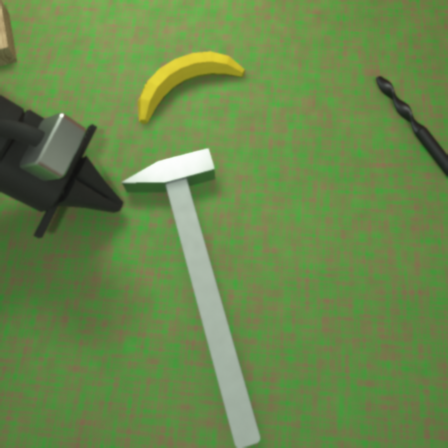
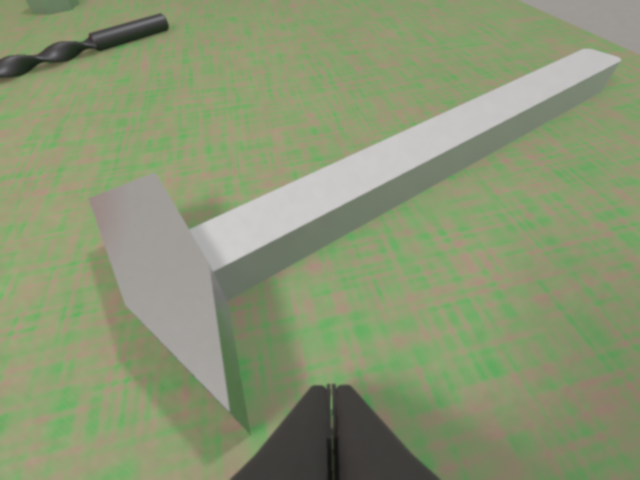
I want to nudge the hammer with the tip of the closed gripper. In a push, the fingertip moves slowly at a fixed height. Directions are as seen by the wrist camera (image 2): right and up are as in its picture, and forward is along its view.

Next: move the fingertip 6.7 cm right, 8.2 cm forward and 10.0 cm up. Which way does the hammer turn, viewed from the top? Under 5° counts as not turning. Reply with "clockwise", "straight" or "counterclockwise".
counterclockwise

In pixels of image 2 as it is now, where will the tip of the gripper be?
(463, 120)

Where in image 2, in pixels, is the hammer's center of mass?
(226, 244)
